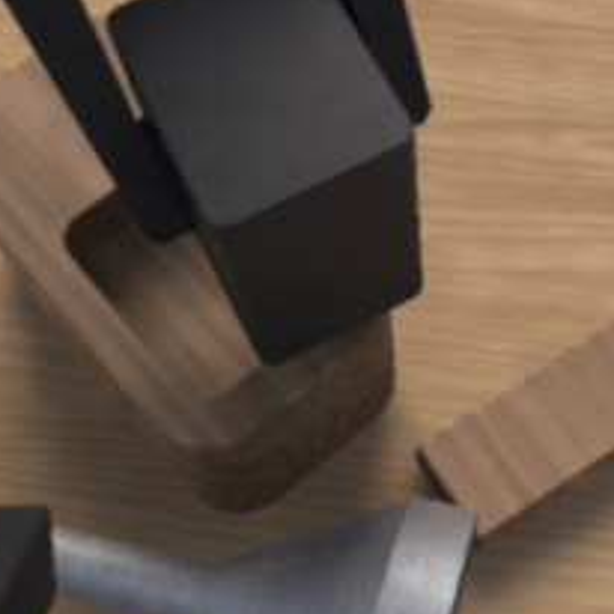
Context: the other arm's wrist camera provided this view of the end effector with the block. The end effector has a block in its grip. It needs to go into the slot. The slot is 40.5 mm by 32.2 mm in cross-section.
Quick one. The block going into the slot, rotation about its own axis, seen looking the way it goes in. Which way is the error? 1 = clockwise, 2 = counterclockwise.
1
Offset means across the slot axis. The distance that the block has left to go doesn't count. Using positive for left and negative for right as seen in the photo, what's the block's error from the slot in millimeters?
-15.0 mm
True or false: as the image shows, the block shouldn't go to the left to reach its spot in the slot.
False
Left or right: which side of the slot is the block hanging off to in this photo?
right
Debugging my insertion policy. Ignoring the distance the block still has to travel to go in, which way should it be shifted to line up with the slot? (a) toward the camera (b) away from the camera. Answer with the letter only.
b
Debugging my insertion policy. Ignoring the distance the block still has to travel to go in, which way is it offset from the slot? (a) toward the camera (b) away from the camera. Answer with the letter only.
a
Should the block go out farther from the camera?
Yes
